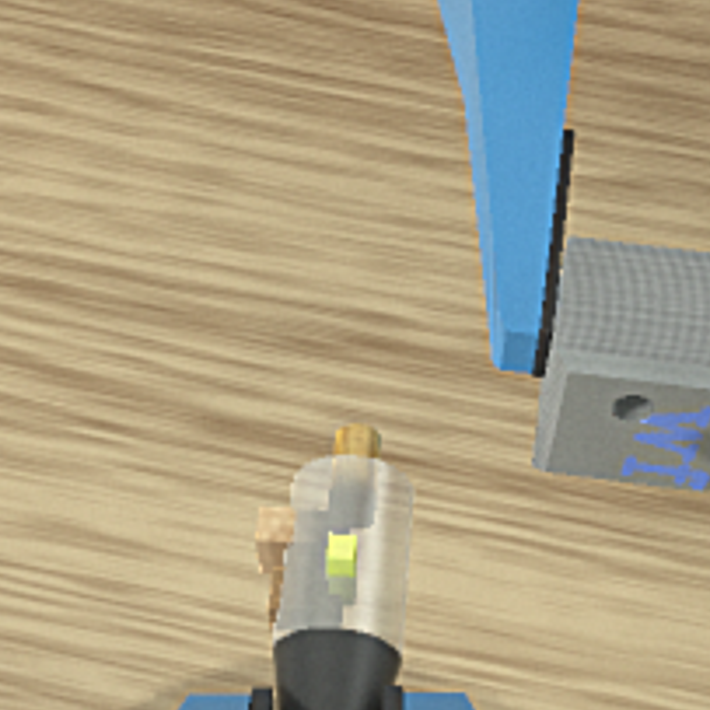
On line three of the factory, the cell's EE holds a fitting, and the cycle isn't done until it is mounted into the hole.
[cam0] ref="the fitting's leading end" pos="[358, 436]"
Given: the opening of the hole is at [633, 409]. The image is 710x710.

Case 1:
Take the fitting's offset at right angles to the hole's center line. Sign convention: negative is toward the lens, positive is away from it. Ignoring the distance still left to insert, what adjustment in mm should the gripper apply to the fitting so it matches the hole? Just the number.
20.2
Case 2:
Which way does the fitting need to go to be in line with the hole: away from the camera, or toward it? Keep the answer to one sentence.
It needs to go away from the camera.
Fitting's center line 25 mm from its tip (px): [334, 679]
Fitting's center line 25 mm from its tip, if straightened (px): [312, 678]
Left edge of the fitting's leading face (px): [335, 435]
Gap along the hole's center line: 22.1 mm
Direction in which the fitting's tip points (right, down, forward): [0.07, -0.87, 0.49]
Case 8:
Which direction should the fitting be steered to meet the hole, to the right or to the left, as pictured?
It should be steered to the right.
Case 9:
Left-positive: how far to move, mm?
-27.6 mm
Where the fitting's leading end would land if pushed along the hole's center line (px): [392, 260]
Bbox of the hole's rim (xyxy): [611, 395, 655, 421]
